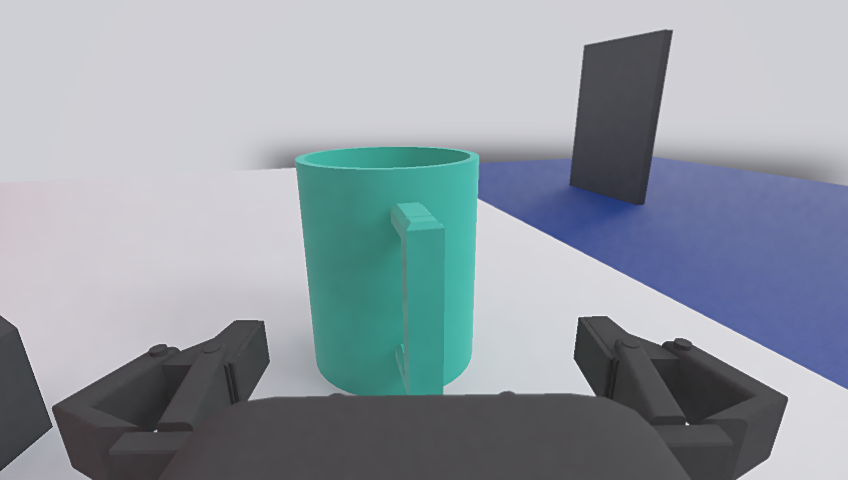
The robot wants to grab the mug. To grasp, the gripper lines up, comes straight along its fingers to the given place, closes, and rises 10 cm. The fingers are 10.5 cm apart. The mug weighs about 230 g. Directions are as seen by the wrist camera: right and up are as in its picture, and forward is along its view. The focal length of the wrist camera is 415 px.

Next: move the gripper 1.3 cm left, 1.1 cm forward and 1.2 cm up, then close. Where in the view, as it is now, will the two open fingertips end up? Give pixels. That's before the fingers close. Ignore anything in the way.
(242, 300) and (527, 297)

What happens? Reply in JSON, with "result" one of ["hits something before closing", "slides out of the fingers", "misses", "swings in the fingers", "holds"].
{"result": "holds"}

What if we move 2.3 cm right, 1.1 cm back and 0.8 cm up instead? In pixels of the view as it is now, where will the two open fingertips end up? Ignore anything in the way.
(328, 325) and (662, 321)

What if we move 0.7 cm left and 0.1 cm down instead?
(247, 344) and (555, 340)

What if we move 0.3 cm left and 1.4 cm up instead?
(259, 299) and (567, 296)
